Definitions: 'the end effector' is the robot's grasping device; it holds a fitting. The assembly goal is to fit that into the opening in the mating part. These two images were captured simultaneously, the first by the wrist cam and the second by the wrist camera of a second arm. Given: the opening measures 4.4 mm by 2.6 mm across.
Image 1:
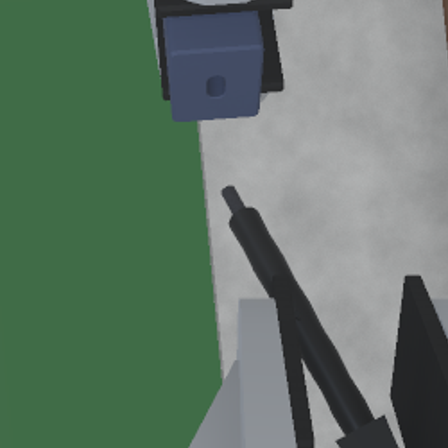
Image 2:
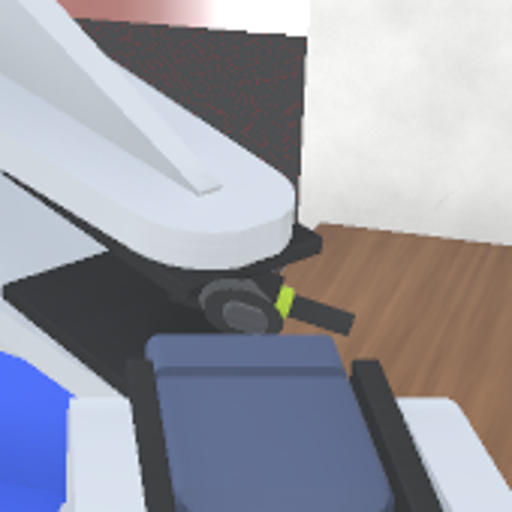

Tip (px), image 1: (228, 192)
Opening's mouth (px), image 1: (216, 87)
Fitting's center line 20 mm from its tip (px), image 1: (297, 316)
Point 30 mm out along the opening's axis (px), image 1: (239, 273)
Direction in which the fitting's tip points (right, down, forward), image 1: [-0.43, -0.84, 0.34]
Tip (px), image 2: (246, 320)
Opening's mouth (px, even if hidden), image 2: (235, 405)
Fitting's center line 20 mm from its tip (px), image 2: (234, 301)
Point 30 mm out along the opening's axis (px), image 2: (198, 252)
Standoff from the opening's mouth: 15.7 mm
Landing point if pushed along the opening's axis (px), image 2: (271, 407)
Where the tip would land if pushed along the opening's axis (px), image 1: (217, 100)
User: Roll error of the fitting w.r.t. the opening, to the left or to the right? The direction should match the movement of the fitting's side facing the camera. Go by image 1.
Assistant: Left
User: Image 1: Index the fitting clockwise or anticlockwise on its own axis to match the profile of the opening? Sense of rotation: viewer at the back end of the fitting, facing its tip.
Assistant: Clockwise
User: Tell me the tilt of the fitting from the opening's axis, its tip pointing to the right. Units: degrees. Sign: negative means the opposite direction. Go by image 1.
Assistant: -20
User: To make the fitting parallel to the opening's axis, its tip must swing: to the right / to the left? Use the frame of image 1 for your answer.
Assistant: Right
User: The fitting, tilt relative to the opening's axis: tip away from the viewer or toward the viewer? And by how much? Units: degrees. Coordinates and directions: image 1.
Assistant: Toward, 7°
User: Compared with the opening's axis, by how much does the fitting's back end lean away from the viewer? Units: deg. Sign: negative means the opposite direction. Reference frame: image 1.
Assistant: 7
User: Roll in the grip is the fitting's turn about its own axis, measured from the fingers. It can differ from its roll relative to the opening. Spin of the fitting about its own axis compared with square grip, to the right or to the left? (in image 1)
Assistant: Left
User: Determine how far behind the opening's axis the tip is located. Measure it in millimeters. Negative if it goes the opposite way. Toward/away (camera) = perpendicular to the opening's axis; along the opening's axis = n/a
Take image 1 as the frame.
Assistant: 2.9
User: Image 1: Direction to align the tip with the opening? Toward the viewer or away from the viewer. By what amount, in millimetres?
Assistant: Toward, 2.9 mm
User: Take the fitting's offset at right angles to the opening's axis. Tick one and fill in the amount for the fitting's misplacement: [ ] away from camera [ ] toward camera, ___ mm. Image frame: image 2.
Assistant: Away from camera, 1.0 mm
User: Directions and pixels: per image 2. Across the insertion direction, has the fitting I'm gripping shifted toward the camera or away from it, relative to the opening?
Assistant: It has shifted away from the camera.
